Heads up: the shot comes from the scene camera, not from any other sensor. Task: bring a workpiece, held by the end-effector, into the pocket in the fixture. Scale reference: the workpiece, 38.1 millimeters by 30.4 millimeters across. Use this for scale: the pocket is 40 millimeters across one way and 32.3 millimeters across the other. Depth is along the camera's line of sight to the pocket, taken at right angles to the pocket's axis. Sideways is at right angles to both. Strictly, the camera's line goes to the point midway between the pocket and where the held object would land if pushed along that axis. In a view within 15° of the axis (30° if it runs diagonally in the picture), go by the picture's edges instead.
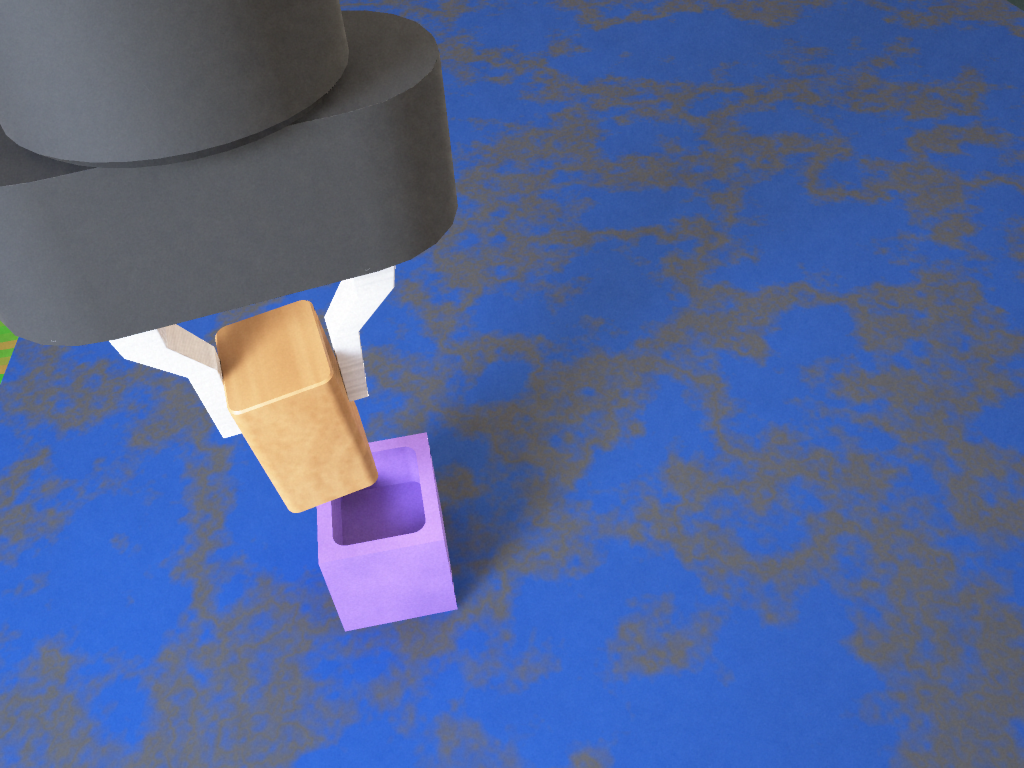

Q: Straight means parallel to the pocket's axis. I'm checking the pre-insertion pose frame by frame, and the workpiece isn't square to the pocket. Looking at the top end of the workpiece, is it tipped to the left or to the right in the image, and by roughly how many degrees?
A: To the left, about 6°
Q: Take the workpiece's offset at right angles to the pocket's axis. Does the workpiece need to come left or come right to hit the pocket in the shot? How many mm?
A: Right, 13.1 mm
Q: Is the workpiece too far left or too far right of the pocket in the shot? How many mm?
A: Left, 13.1 mm
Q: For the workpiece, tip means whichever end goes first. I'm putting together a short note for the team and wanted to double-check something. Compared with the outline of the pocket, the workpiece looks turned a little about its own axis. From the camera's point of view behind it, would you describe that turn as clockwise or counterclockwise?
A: Counterclockwise
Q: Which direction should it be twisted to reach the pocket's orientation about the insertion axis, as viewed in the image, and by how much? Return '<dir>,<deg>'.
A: clockwise,9
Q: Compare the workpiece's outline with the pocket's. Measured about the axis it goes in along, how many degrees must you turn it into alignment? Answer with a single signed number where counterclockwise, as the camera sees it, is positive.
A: -9 degrees
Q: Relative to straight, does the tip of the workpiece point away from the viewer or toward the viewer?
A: away
